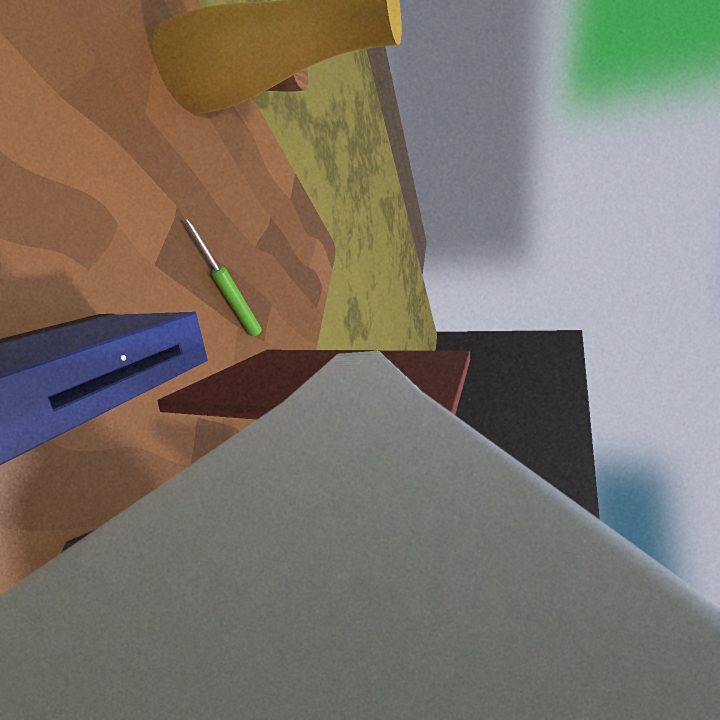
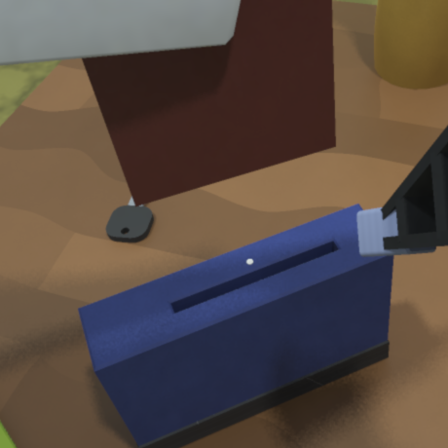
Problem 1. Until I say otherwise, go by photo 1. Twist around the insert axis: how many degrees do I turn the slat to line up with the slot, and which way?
4°, counterclockwise
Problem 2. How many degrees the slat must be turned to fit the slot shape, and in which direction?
4° counterclockwise
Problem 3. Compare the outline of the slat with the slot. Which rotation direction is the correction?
Counterclockwise
